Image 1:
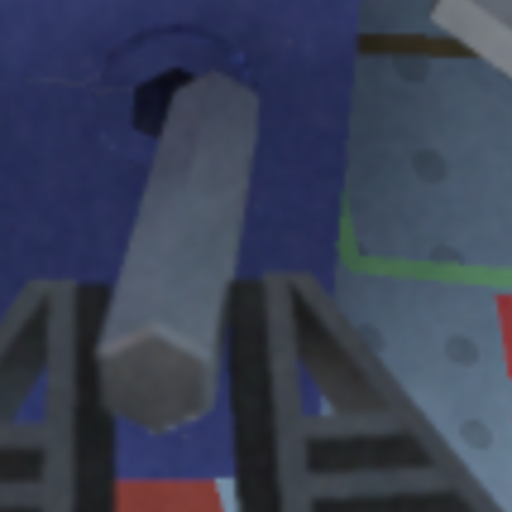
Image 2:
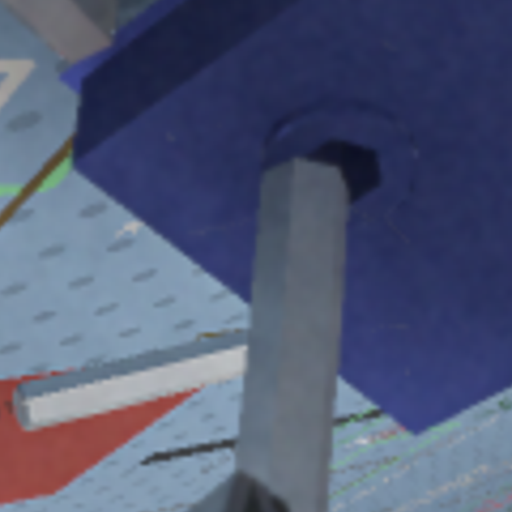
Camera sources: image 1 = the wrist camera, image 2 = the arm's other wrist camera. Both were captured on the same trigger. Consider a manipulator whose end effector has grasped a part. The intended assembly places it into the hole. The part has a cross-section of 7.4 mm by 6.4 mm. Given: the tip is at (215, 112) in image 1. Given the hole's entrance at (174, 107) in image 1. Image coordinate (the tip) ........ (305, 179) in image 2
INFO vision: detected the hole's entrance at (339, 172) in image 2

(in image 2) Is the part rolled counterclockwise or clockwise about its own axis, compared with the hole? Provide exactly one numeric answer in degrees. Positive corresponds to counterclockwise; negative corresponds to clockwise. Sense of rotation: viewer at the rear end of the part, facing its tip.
+3
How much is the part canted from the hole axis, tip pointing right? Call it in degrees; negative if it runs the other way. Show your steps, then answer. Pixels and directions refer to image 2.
Tip at (305, 179)
20 mm back along its center line: (289, 399)
If it were straight, that would be at (308, 364)
The difference has a component of 21.2 px left
At about 13.32 px/mm, that's 21.2 / 13.32 = 1.6 mm
Its rear end leans asin(1.6 / 20) = 5° that way, so its tip points right
Answer: +5
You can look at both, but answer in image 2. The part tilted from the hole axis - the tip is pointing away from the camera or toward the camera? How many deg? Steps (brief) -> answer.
Tip at (305, 179)
20 mm back along its center line: (289, 399)
If it were straight, that would be at (308, 364)
The difference has a component of 41.3 px away from the camera
At about 8.66 px/mm, that's 41.3 / 8.66 = 4.8 mm
Its rear end leans asin(4.8 / 20) = 14° that way, so its tip points toward the camera
Answer: Toward, 14°
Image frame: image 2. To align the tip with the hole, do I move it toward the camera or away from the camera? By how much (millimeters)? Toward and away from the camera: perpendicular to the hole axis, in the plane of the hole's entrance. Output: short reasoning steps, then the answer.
Image 2: tip at (305, 179), hole at (339, 172)
Image 1: tip at (215, 112), hole at (174, 107)
Let g be the gap along the axis, d the offset away from image 2's camera, and s the offset to the right in image 2
s ≈ -2.9 mm
In image 2 it looks 0.4 mm out along the axis: 0.67 g + 0.74 d + 0.01 s = 0.4
In image 1 it looks 0.6 mm out along the axis: 0.55 g - 0.57 d + 0.62 s = 0.6
Solving: g = 2.6 mm, d = -1.7 mm
Answer: Away, 1.7 mm
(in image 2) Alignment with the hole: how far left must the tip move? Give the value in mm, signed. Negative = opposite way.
-2.9
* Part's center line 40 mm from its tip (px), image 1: (161, 355)
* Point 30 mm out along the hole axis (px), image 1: (189, 352)
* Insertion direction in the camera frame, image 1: [-0.03, -0.42, 0.91]
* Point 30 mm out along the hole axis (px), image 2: (350, 459)
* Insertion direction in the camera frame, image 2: [0.16, -0.71, 0.69]
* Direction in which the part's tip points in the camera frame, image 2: [0.18, -0.86, 0.48]
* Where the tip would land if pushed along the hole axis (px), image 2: (304, 158)
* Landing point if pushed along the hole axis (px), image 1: (213, 95)
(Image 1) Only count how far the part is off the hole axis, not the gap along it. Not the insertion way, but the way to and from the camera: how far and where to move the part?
0.9 mm farther from the camera
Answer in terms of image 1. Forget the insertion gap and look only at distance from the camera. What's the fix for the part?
Move it away from the camera.
